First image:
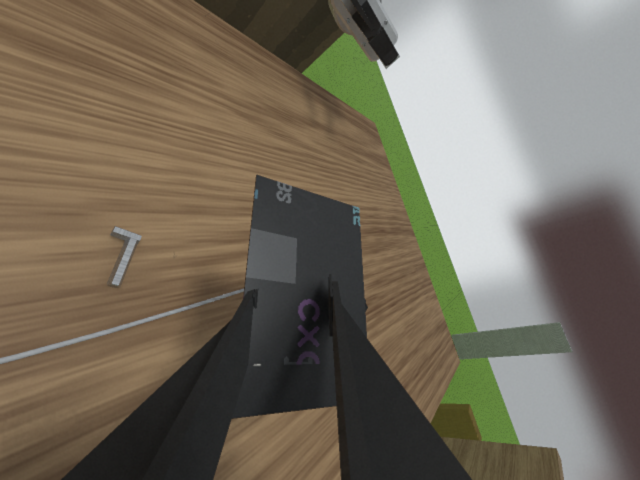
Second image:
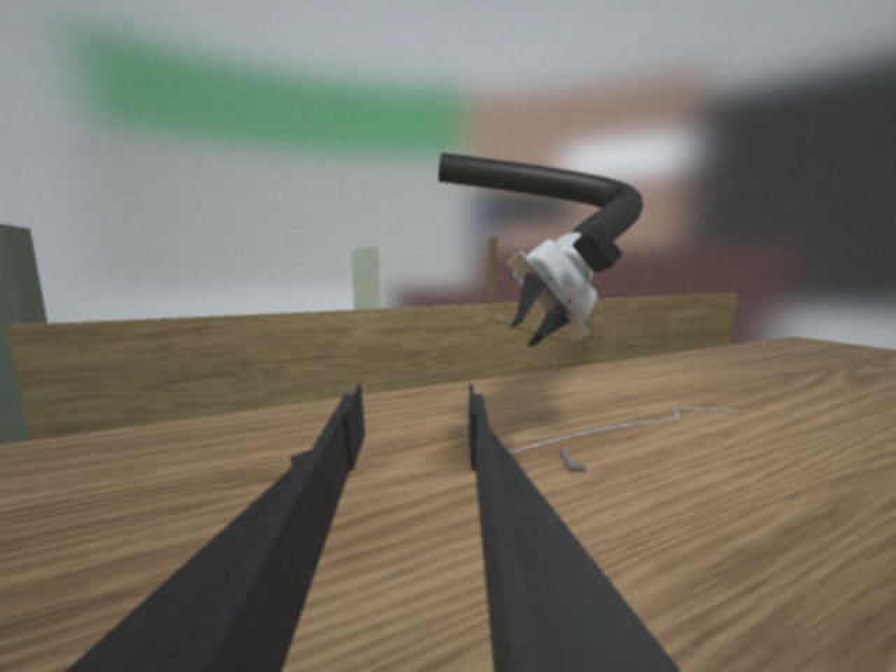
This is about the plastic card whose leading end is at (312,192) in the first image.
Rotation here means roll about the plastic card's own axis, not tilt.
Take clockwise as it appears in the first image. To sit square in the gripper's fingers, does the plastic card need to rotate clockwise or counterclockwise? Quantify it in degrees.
Counterclockwise, 32°
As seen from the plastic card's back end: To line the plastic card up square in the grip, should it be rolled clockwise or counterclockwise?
Counterclockwise
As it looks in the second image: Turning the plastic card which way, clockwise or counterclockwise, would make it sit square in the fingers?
Clockwise
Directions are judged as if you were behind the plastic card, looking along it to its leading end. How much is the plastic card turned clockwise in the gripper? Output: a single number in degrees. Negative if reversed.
32
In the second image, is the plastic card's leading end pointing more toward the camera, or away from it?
Toward
